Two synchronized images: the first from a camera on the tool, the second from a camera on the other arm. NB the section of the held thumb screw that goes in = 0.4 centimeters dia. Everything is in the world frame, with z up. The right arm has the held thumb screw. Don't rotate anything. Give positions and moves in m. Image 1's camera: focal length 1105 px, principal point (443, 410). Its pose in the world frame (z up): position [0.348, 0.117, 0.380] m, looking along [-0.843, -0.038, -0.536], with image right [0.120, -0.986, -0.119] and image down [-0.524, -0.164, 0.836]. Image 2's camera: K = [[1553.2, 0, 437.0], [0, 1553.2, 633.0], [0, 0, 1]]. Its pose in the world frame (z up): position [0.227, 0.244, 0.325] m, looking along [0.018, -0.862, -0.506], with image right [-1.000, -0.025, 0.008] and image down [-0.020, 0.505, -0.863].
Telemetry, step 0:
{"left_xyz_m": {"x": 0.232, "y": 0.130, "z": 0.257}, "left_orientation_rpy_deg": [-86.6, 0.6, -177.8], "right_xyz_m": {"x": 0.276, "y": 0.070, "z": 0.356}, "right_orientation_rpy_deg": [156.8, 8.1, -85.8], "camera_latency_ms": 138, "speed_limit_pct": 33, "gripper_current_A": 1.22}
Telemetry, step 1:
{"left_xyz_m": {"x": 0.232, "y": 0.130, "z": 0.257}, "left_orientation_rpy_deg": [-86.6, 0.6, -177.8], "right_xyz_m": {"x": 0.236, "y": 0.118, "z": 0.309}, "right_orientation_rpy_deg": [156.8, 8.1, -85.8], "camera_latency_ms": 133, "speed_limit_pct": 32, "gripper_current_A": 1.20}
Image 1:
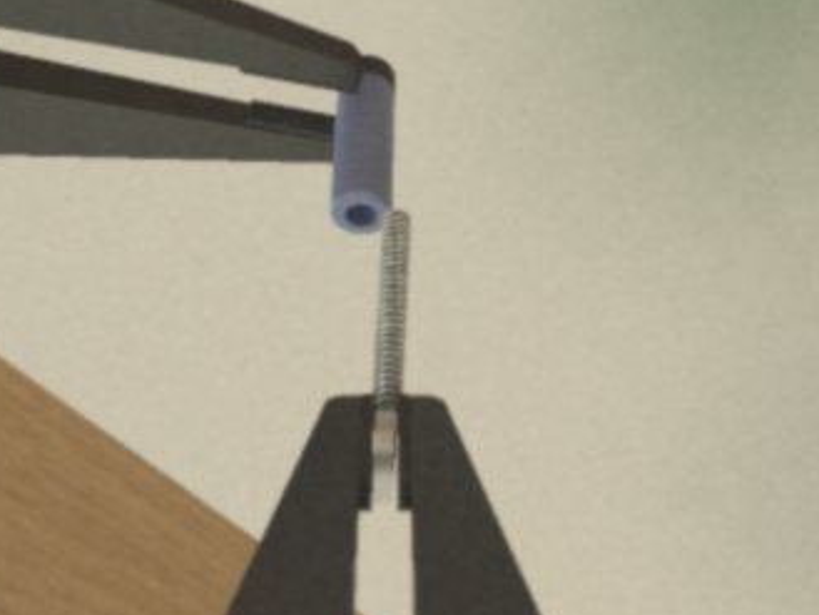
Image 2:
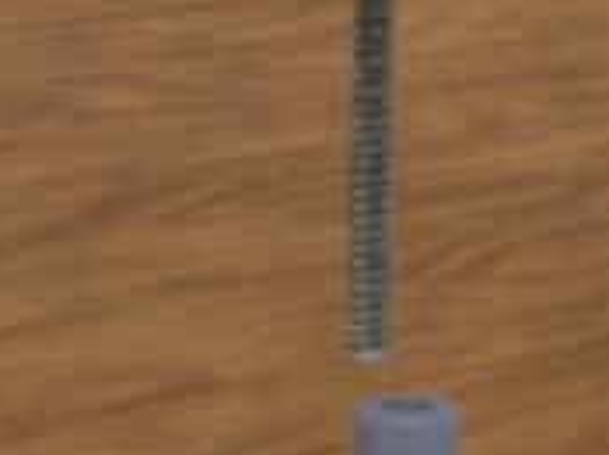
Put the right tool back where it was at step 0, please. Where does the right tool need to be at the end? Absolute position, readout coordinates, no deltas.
{"x": 0.276, "y": 0.070, "z": 0.356}

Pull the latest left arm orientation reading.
[-86.6, 0.6, -177.8]
